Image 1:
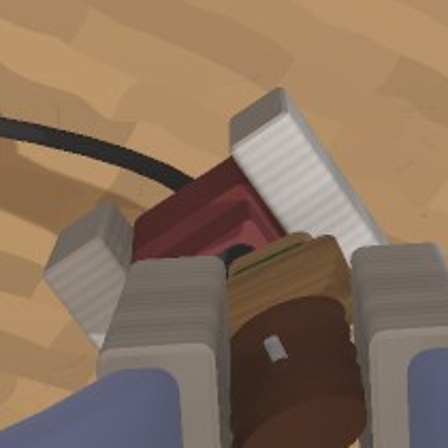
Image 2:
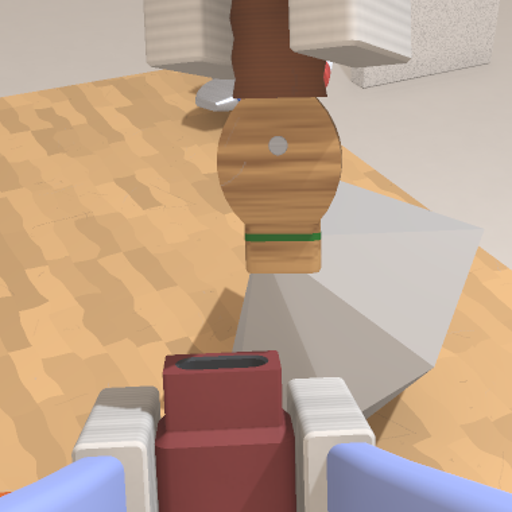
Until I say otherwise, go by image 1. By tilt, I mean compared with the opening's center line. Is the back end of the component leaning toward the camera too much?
Yes
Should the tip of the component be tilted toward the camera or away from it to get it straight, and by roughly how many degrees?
Toward the camera, 2°
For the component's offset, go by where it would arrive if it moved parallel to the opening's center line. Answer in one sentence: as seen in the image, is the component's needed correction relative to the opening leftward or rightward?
Its needed correction is leftward.
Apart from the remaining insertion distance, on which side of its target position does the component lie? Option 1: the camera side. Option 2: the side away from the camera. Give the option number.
1
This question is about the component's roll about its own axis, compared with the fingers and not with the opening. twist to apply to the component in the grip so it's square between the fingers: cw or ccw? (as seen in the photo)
cw
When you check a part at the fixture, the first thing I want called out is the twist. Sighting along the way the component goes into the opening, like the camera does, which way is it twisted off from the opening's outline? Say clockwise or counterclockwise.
clockwise
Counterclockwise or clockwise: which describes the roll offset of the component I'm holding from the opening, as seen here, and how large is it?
Clockwise, 9°.
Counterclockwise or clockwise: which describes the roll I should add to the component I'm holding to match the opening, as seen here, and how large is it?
Counterclockwise, 9°.
